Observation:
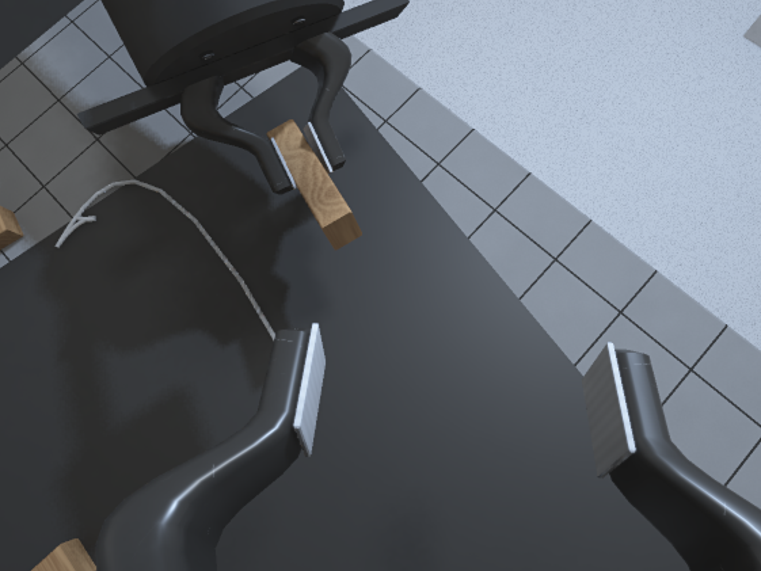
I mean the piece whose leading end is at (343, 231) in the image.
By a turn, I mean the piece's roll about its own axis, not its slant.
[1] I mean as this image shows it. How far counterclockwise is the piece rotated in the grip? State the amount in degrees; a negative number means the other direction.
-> +9
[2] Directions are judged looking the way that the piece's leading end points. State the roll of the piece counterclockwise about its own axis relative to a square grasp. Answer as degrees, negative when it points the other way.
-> -9
